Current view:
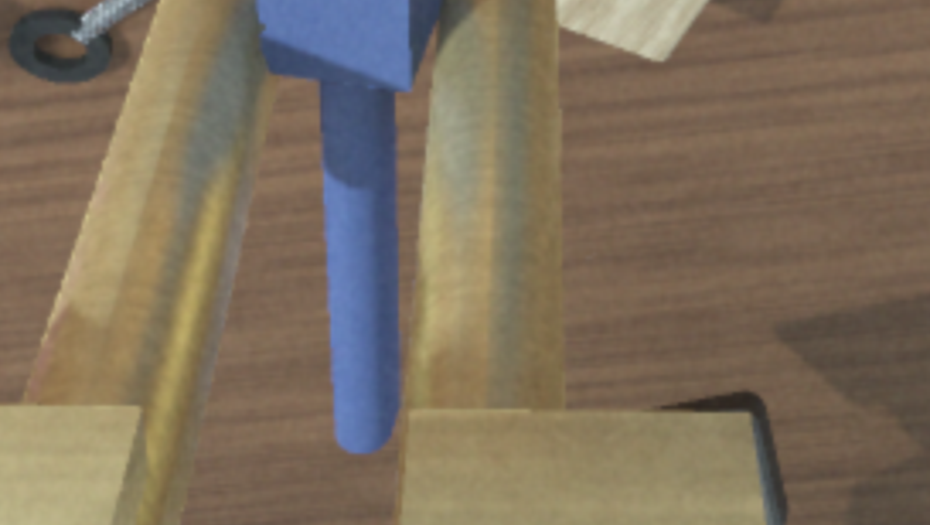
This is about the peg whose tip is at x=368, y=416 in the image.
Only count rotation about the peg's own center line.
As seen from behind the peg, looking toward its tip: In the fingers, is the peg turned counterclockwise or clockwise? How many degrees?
10° clockwise
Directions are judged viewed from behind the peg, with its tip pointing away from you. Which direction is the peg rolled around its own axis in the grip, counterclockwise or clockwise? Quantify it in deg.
10° clockwise
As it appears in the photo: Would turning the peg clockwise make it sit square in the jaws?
no
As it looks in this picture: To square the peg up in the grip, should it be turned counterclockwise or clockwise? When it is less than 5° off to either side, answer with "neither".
counterclockwise
